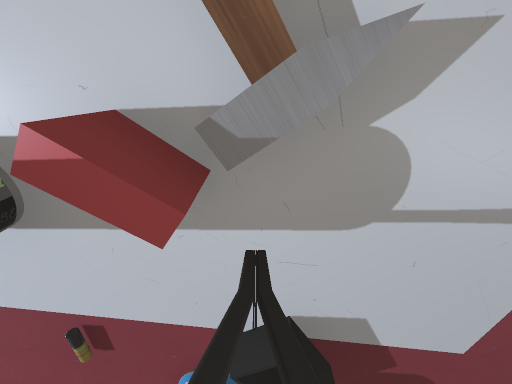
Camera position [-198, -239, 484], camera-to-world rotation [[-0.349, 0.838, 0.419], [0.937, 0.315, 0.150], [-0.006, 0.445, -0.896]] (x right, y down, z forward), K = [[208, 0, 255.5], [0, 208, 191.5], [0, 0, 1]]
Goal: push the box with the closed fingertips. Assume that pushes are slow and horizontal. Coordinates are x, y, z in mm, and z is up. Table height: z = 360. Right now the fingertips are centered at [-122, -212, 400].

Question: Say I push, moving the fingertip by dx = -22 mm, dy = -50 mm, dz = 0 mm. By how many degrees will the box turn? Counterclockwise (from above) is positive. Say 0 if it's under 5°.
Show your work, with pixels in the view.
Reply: The push goes from [255, 256] to [170, 194].
In the view, it goes mostly left.
The center of mass is at [136, 171]. Projected to the push's height, it's at [120, 182].
The push's line passes above the center of mass.
Pushing left, above the center of mass, turns it counterclockwise.
Answer: 10

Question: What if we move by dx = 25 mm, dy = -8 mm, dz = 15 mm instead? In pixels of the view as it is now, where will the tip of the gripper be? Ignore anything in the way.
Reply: [225, 307]

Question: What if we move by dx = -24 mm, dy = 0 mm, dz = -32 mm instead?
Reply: [269, 193]

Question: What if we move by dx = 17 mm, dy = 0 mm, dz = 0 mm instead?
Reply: [245, 278]

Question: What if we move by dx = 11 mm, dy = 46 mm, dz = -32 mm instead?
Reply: [310, 252]
